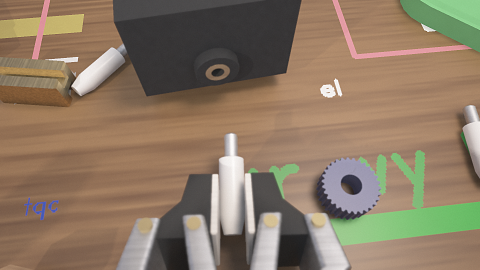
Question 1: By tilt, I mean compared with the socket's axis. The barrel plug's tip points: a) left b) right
b
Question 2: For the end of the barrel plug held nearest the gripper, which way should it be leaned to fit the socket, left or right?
right
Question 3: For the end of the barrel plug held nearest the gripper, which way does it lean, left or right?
left
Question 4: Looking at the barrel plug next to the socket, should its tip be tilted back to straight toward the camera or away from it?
Its tip should be tilted back away from the camera.
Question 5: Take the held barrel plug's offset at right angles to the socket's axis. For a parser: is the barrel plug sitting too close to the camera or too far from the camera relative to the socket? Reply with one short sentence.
It is too far from the camera.
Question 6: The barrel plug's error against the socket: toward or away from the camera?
Away
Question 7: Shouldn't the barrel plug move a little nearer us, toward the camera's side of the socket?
Yes
